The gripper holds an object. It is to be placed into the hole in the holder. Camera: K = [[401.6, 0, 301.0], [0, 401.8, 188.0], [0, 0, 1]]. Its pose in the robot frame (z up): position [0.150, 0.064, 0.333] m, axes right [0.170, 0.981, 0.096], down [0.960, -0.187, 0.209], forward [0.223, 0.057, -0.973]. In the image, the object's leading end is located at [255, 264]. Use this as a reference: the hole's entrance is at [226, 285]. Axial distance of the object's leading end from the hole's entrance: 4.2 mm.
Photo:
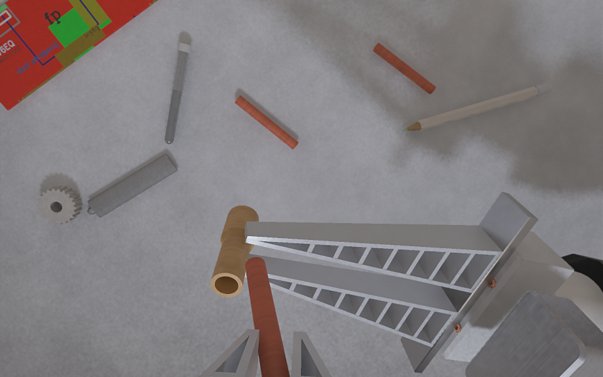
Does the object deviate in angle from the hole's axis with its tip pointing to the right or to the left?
Left
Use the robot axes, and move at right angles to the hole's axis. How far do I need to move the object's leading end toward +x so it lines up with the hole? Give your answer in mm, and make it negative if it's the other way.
+11.3
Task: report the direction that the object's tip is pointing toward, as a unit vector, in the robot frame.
[-0.31, -0.07, -0.95]
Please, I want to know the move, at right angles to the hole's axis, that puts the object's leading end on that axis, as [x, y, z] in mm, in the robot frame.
[11.3, -14.7, -5.7]
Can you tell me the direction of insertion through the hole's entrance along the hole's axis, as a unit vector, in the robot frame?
[-0.28, 0.16, -0.95]
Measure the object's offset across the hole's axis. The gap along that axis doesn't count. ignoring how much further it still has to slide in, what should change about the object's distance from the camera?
make it farther
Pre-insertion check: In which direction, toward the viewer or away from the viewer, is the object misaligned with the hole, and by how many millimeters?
Toward the viewer, 17.0 mm
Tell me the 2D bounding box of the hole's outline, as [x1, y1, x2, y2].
[214, 276, 238, 294]
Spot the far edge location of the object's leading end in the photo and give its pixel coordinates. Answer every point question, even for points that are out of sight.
[253, 272]
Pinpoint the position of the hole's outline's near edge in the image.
[228, 276]
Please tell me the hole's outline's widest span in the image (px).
24 px
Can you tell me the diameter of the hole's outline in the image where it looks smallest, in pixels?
17 px
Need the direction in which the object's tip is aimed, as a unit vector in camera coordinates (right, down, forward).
[-0.22, -0.49, 0.85]
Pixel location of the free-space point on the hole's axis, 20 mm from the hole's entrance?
[216, 323]
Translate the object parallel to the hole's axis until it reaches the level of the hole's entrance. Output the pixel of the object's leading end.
[256, 257]
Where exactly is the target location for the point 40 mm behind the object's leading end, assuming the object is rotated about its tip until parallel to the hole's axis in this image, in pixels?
[239, 354]
